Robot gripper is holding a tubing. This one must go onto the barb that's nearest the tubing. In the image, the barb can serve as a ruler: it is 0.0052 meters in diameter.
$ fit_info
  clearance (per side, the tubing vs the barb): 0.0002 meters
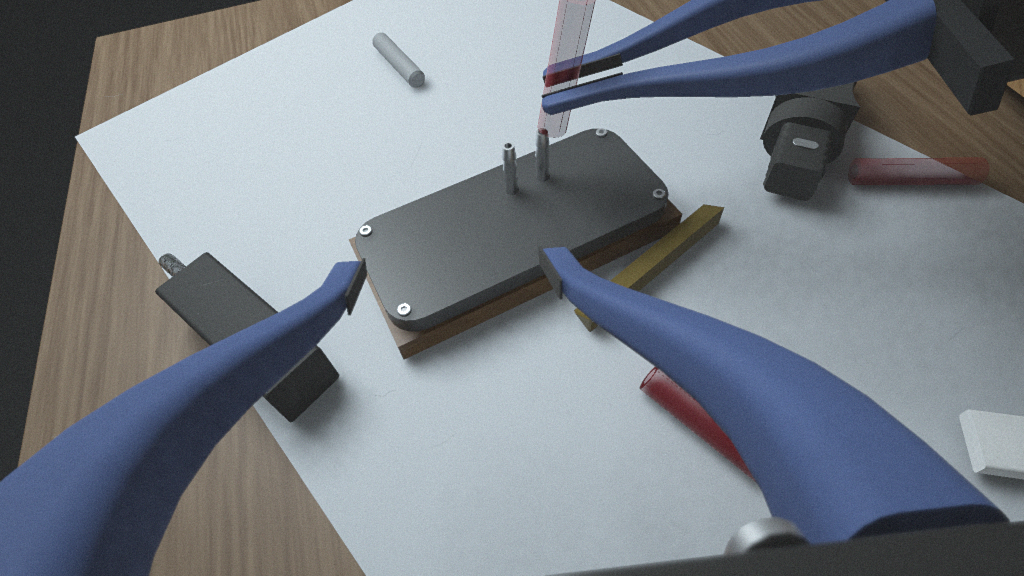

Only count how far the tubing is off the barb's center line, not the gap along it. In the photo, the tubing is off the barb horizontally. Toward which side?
The right side
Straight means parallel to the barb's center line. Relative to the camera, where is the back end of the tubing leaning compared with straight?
Away from the camera
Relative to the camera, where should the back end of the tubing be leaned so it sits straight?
Toward the camera
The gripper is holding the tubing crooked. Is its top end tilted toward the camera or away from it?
away
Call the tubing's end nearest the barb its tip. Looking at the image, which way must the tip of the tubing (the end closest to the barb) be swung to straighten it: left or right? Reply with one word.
right
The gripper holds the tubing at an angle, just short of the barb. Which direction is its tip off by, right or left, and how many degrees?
Left, 10 degrees
